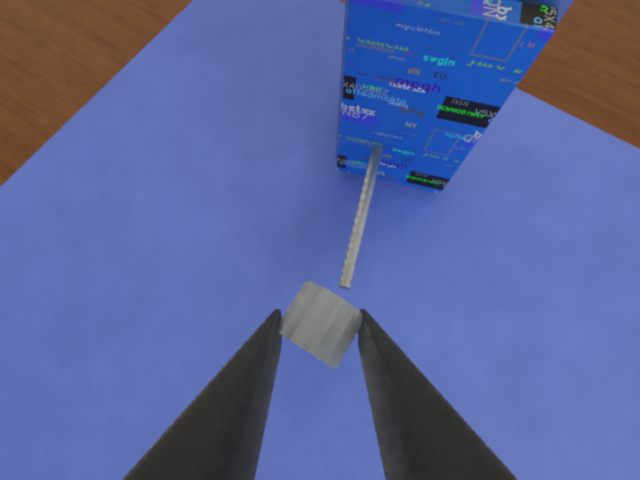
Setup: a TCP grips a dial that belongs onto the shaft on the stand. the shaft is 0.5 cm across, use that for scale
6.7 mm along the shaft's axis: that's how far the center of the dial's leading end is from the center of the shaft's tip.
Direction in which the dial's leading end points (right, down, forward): [0.53, -0.81, 0.26]
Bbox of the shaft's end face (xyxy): [338, 286, 349, 289]
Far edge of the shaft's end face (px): (343, 289)
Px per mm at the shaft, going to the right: 2.4
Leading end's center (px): (334, 300)
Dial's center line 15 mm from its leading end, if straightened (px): (325, 338)
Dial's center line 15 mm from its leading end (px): (314, 333)
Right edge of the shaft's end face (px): (349, 289)
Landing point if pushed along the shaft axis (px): (338, 283)
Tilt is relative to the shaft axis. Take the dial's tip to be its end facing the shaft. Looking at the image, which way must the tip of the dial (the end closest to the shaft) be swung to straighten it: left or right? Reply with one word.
left
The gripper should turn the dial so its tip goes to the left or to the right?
So the tip goes to the left.
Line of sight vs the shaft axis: 79 degrees
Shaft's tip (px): (344, 288)
